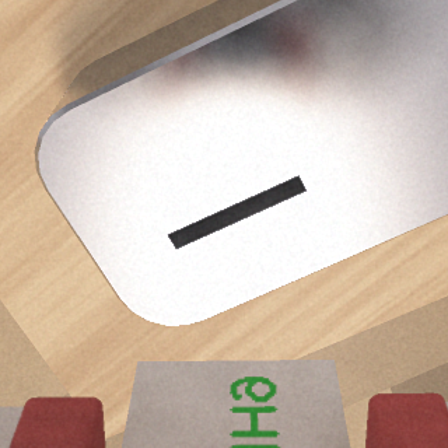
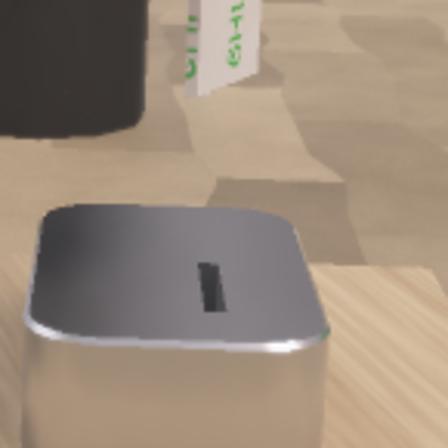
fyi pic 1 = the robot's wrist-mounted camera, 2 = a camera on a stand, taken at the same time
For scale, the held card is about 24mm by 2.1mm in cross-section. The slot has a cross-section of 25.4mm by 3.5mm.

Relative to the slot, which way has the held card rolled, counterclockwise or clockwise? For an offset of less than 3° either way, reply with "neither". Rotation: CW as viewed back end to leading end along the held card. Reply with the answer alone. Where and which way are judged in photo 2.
Clockwise
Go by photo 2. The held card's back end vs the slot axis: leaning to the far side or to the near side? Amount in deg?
0°
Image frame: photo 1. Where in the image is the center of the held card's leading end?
[236, 366]
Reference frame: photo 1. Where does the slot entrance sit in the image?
[236, 212]
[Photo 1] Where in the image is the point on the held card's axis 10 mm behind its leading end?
[236, 437]
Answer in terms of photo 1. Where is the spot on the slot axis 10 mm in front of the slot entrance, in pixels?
[236, 248]
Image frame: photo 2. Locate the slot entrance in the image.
[211, 286]
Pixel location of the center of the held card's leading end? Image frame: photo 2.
[222, 84]
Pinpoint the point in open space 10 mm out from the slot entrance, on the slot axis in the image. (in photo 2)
[214, 228]
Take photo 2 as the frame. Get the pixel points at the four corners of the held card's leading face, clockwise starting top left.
[184, 97], [245, 71], [257, 73], [196, 98]
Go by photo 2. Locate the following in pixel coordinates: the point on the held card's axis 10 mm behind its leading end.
[225, 22]
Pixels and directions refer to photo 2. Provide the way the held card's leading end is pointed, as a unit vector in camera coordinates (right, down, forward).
[-0.03, 0.96, 0.27]
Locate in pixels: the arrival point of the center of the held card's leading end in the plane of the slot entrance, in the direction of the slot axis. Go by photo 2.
[211, 286]
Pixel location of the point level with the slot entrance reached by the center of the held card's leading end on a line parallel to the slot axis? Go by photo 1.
[236, 213]
